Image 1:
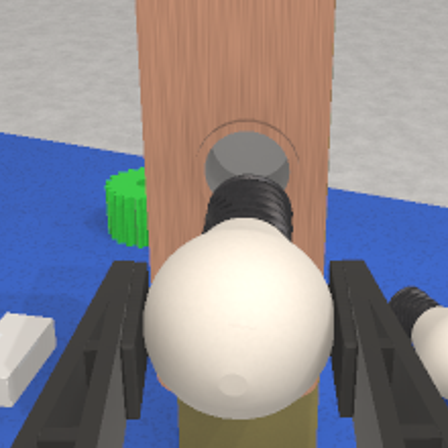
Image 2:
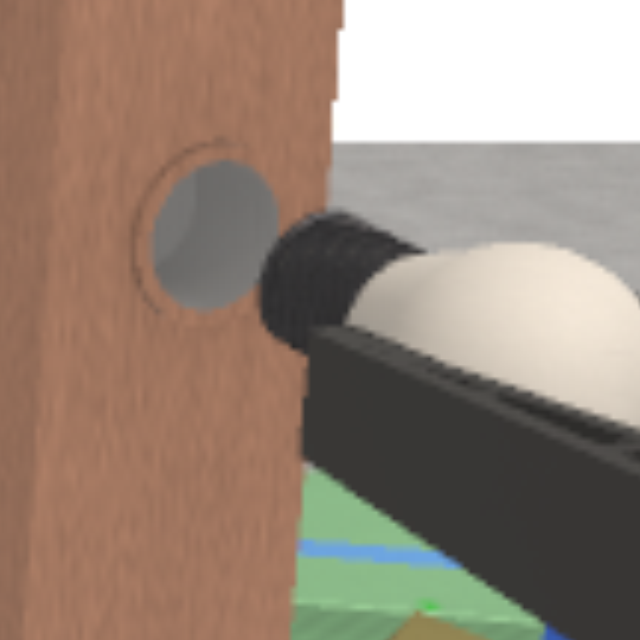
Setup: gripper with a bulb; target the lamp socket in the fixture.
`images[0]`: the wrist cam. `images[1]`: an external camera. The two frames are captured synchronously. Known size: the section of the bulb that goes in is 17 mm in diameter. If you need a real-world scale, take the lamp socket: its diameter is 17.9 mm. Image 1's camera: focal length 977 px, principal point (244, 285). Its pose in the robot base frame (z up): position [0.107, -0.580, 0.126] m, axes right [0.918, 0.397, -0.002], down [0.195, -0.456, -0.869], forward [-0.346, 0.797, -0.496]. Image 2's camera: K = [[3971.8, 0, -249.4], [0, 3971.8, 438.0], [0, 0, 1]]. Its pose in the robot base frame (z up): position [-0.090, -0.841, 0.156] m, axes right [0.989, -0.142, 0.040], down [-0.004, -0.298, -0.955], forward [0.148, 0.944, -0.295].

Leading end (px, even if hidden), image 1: (250, 210)
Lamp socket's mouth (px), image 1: (247, 171)
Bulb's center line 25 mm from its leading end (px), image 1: (242, 283)
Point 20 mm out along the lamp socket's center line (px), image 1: (241, 212)
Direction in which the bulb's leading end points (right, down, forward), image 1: [0.05, -0.57, 0.82]
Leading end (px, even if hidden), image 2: (315, 277)
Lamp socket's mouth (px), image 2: (215, 235)
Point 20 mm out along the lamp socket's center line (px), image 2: (317, 277)
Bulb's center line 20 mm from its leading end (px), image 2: (422, 337)
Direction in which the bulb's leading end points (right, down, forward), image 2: [-0.47, -0.36, 0.80]
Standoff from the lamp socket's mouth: 17.5 mm
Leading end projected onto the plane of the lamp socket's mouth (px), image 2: (226, 240)
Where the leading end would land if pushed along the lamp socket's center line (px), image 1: (254, 174)
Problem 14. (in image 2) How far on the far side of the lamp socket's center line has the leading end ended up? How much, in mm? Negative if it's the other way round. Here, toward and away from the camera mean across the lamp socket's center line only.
1.7
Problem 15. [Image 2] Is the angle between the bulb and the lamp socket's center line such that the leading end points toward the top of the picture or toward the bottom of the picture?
Up
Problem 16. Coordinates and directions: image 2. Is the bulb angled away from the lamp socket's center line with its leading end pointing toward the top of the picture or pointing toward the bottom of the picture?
Up
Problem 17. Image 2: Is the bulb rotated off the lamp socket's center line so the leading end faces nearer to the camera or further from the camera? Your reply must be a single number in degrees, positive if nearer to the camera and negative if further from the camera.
2
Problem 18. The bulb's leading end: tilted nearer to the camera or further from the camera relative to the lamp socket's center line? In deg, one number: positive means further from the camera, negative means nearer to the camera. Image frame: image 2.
-2
